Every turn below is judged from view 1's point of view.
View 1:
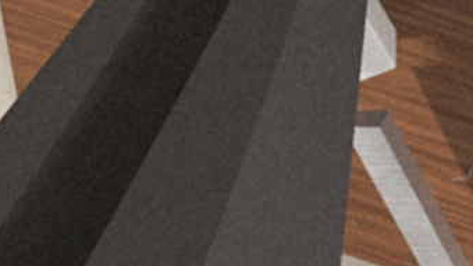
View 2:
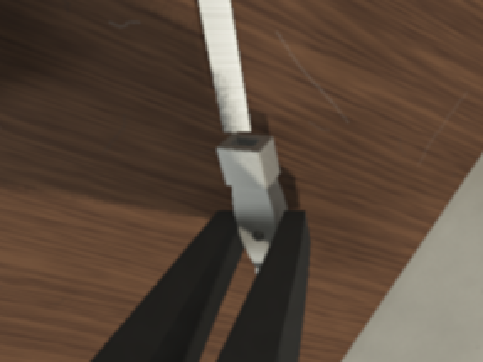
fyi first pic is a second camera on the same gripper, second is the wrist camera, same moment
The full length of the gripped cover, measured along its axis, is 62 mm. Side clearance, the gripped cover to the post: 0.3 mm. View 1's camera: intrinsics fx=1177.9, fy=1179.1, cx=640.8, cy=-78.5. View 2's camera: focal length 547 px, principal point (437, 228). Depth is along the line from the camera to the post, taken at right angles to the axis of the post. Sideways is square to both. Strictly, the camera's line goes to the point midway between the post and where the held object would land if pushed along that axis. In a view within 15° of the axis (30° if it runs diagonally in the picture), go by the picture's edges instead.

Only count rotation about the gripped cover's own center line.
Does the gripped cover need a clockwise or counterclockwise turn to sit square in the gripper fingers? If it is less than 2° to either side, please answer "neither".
clockwise
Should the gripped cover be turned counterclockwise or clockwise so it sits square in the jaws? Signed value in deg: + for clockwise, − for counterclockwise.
11
